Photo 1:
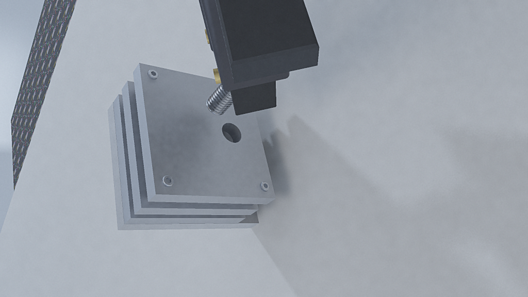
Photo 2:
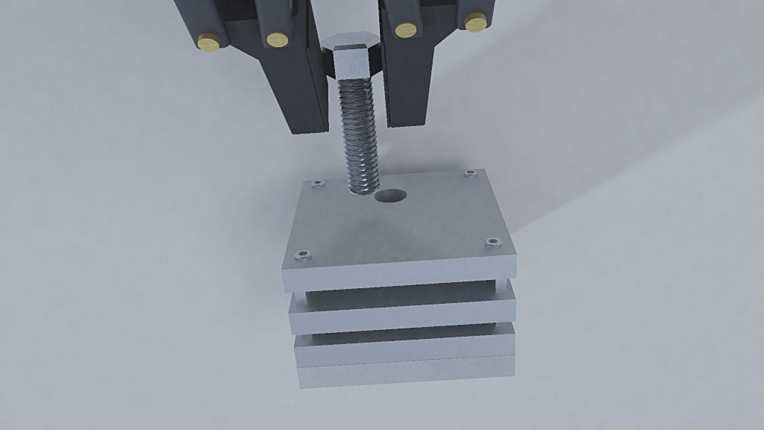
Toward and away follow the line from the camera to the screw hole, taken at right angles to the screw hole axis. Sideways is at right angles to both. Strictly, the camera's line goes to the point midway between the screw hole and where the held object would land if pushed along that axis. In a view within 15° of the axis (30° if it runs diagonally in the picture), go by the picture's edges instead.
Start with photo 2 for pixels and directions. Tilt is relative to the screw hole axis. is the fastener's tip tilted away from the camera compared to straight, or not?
yes

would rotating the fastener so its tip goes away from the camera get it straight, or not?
no

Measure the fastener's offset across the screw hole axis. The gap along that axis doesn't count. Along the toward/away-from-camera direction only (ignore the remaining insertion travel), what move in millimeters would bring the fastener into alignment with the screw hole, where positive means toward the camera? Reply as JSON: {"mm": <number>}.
{"mm": -12.0}

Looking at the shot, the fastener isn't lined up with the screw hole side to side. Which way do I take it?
Right

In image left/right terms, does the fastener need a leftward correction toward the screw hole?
No

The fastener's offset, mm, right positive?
-7.8 mm
